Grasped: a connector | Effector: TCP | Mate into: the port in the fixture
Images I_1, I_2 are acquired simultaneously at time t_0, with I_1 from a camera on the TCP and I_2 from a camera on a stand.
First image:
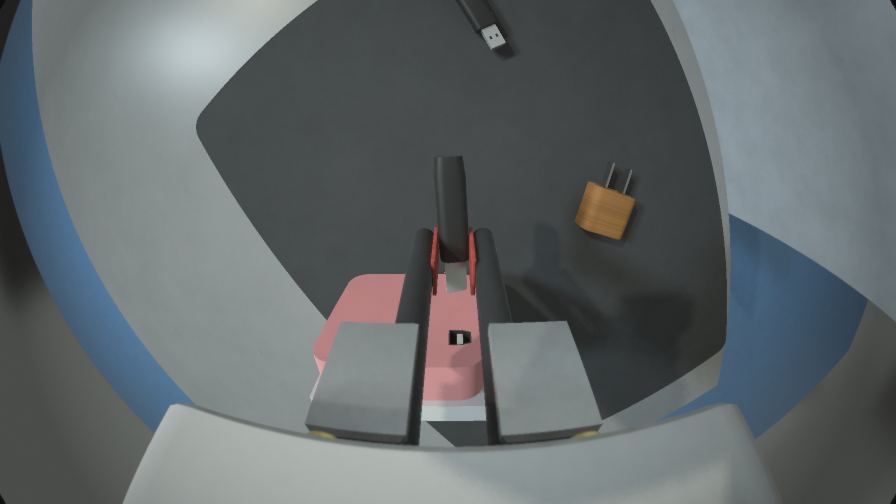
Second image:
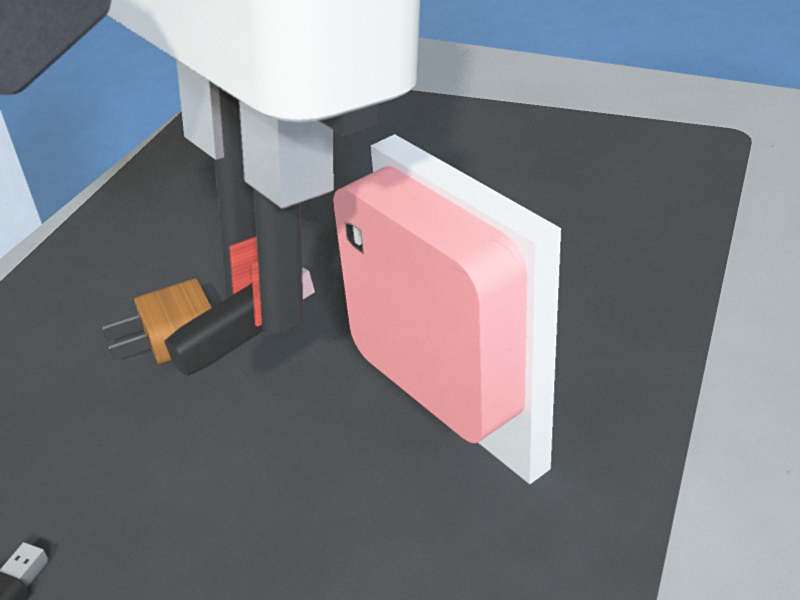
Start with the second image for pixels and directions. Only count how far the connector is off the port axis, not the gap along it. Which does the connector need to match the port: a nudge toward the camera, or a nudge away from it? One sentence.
It needs a nudge toward the camera.

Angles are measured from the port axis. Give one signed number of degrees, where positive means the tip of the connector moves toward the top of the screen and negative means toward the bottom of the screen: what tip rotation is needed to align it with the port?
-4

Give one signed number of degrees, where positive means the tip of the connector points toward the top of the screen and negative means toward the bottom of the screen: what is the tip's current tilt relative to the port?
4

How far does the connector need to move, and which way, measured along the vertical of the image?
4.0 mm toward the top

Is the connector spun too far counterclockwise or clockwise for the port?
Counterclockwise

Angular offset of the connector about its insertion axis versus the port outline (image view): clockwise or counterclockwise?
counterclockwise

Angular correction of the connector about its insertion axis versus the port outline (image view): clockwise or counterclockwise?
clockwise
